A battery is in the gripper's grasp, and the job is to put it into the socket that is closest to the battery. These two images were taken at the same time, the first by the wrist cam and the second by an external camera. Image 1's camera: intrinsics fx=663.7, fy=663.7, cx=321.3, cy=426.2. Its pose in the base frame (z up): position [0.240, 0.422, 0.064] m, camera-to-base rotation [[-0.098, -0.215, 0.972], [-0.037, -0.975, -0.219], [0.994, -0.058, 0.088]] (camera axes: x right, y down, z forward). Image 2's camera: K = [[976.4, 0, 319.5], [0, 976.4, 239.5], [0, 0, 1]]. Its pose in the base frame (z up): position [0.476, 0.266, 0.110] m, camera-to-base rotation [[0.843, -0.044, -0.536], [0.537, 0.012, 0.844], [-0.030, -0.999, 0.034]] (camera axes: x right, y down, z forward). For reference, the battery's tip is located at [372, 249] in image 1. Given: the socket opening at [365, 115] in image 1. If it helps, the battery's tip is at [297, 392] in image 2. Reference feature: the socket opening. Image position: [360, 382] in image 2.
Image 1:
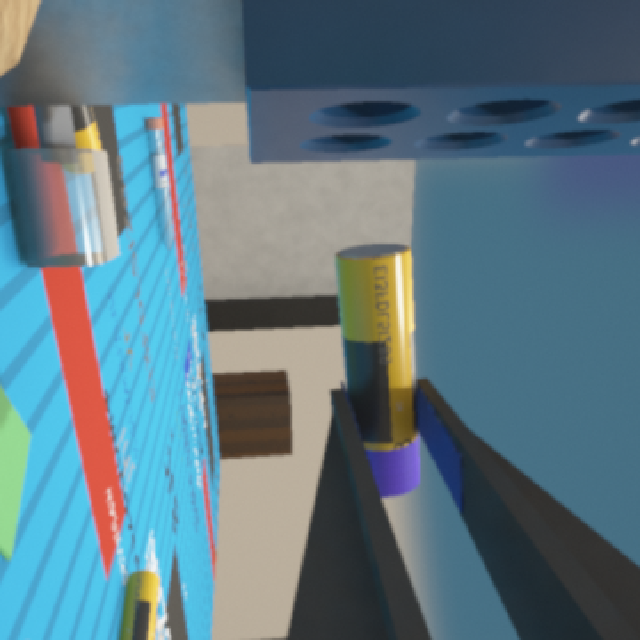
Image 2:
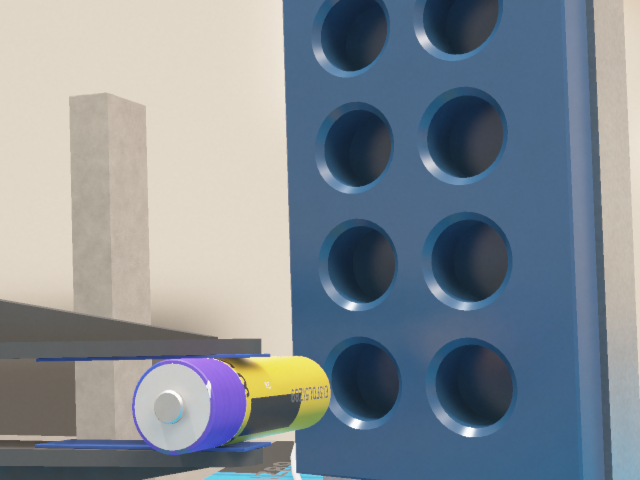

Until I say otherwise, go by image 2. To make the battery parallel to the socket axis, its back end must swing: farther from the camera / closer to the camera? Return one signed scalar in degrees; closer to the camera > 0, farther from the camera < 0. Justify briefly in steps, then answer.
If it were straight, the battery would be seen about 35° from end-on
It's seen about 22° from end-on
Its back end leans 35 - 22 = 13° closer to the camera, so its tip points farther from the camera
=> -13
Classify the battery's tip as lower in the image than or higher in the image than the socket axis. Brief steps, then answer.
Tip at [297, 392], socket at [360, 382]
Gap along the axis ≈ 23.5 mm
Pushed straight in, it lands at [357, 379]
Its miss has a component of 4.0 px up in the image
Scale that way ≈ 4.64 px/mm
Offset = 4.0 / 4.64 = 0.9 mm
=> Higher
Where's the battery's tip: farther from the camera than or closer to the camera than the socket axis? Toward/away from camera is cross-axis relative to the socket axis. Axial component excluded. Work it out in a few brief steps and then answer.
Image 2: tip at [297, 392], socket at [360, 382]
Image 1: tip at [372, 249], socket at [365, 115]
Let g be the gap along the axis, d the offset away from image 2's camera, and s the offset downward in image 2
s ≈ -0.9 mm
In image 2 it looks 12.7 mm out along the axis: 0.51 g + 0.86 d = 12.7
In image 1 it looks 22.8 mm out along the axis: 0.98 g - 0.21 d + 0.01 s = 22.8
Solving: g = 23.5 mm, d = 0.9 mm
=> Farther
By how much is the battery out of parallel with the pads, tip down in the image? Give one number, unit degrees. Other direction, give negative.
0
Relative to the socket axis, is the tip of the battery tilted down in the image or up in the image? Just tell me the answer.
Down
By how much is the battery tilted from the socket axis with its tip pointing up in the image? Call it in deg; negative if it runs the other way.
-2
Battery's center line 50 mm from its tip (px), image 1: [387, 481]
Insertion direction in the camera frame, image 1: [-0.04, -0.97, -0.22]
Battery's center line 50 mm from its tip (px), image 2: [171, 406]
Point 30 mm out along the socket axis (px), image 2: [282, 400]
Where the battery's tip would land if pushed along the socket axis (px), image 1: [369, 114]
